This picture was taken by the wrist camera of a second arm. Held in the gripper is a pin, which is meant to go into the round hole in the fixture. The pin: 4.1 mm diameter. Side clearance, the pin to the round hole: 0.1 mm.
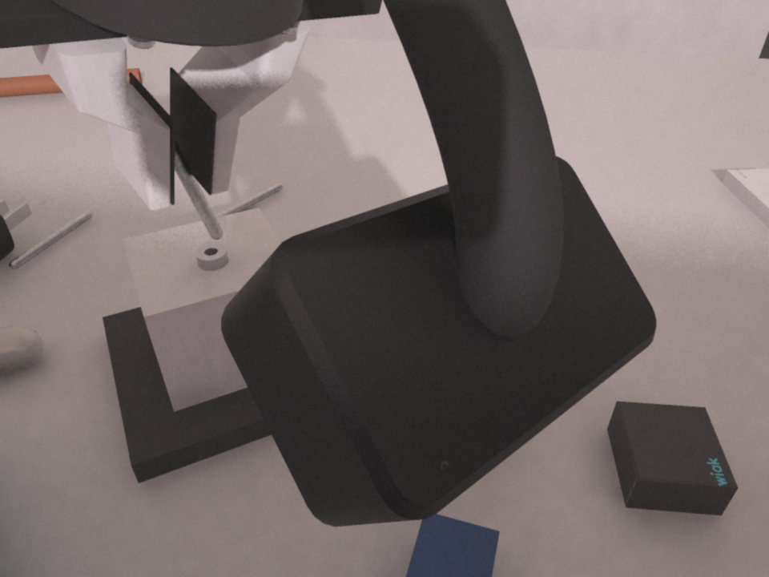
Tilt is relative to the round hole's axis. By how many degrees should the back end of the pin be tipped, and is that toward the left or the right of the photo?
13°, toward the right.

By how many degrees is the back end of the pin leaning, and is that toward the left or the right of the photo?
13°, toward the left.

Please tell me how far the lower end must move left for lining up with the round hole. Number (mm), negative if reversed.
3.2

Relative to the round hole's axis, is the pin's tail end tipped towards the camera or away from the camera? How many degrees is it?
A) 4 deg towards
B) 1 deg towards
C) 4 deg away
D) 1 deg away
A

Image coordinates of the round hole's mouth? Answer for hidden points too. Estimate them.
(211, 251)

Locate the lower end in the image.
(218, 238)

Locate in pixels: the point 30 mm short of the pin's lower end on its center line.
(177, 159)

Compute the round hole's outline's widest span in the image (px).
14 px

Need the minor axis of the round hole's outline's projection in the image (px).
7 px

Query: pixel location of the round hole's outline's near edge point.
(211, 255)

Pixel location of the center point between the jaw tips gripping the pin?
(172, 175)

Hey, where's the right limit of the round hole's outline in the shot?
(217, 250)

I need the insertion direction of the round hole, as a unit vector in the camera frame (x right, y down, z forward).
[0.00, 0.78, 0.62]

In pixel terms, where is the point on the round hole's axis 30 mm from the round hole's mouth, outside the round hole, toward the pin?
(193, 166)

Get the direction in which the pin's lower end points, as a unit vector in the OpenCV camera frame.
[0.20, 0.67, 0.71]

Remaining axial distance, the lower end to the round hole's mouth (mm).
5.0 mm

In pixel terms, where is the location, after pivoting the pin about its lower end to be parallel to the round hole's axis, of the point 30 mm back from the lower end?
(201, 150)

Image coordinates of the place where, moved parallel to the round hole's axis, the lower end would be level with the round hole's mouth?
(221, 251)
